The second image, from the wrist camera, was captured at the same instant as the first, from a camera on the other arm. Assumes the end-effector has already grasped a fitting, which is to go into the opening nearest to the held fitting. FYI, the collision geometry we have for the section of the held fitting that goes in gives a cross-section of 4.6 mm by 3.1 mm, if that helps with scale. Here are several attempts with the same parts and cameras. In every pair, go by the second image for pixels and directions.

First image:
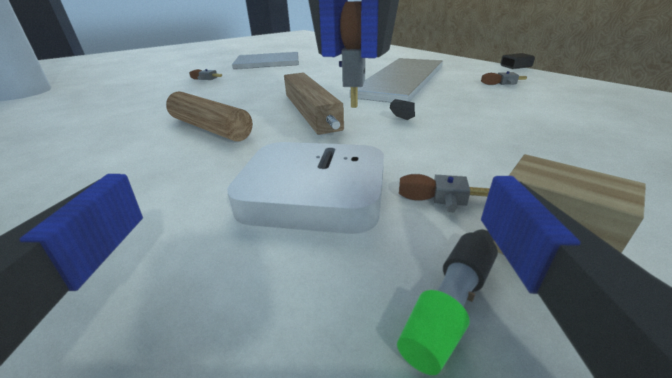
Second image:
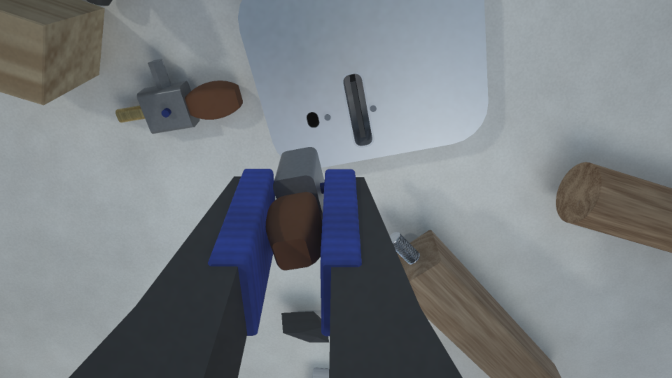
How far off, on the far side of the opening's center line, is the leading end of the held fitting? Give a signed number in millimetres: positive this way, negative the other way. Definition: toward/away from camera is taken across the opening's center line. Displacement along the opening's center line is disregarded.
-0.1

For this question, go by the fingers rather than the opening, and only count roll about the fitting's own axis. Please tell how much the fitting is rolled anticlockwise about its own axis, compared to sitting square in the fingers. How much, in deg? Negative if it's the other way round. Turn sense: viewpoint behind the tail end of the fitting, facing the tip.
12

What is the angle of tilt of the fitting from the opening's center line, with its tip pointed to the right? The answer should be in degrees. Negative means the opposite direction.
0

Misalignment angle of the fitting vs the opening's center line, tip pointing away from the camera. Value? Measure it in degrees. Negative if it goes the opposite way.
0

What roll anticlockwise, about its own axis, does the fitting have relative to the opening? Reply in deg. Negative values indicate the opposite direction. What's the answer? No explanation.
0
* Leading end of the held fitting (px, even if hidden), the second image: (307, 156)
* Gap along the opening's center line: 27.3 mm

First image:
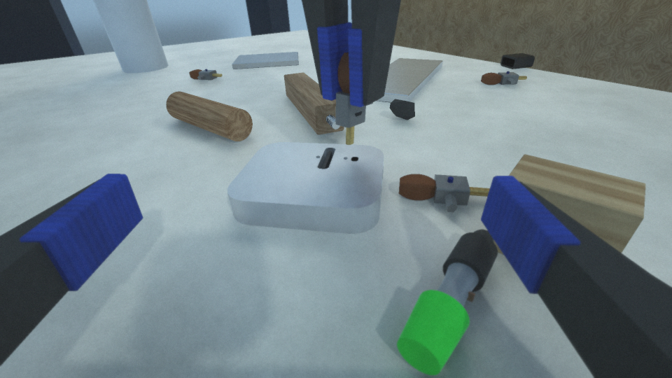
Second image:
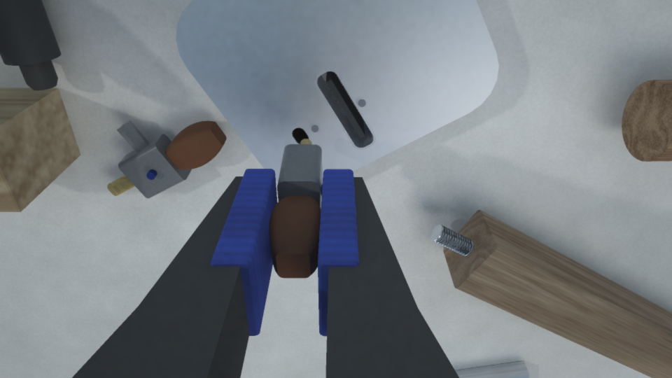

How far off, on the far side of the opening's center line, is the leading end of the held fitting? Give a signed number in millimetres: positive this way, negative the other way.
-1.6

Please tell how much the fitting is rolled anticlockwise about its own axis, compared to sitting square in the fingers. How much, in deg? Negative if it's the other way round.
0

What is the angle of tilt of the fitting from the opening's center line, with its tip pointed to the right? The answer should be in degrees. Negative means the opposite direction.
-1

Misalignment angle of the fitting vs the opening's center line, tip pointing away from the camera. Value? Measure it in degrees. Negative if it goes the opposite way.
-5

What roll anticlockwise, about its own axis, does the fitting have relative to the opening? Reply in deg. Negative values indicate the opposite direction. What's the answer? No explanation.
-31
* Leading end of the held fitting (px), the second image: (306, 146)
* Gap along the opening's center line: 8.5 mm

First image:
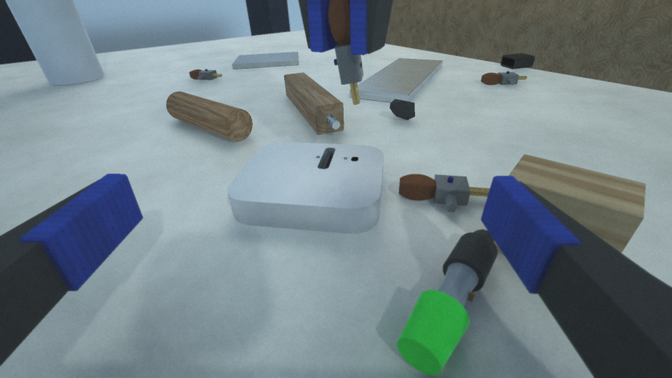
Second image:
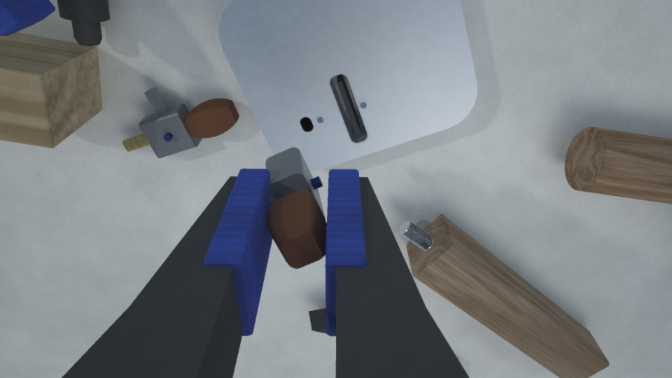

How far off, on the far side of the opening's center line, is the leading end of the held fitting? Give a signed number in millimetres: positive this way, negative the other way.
-2.0

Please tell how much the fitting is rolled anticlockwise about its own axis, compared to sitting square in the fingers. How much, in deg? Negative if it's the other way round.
22

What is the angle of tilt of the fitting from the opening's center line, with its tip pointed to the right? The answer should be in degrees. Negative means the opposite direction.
-7

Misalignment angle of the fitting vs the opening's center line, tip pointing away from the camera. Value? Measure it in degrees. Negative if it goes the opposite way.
5

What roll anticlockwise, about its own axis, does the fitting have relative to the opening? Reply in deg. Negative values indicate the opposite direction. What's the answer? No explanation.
2
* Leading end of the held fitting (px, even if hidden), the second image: (290, 159)
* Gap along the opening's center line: 29.8 mm
